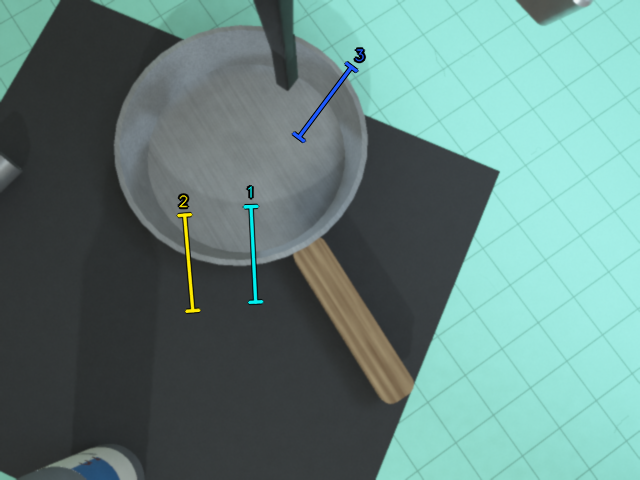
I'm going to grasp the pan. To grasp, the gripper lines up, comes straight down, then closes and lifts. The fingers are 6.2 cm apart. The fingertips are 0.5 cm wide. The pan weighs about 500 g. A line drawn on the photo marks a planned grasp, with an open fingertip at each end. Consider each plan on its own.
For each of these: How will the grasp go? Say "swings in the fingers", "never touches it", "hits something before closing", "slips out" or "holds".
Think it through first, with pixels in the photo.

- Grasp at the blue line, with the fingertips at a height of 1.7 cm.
Open fingertips: (298, 137) and (351, 67)
Way in: clear.
The fingers overlap it by 1.5 cm from their tips.
Width at the pads: 1.1 cm
Once gripped, the pads press on it about 25° from head-on.
Weight: about 500 g
Center of mass: (251, 162), 7.7 cm horizontally from the middle of where it's gripped
That's more twist than the pads can resist.
Answer: swings in the fingers

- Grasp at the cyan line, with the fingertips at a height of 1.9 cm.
Open fingertips: (251, 206) and (255, 302)
Way in: clear.
The fingers overlap it by 1.3 cm from their tips.
Width at the pads: 0.7 cm
Once gripped, the pads press on it about 10° from head-on.
Weight: about 500 g
Center of mass: (251, 162), 7.0 cm horizontally from the middle of where it's gripped
That's more twist than the pads can resist.
Answer: swings in the fingers
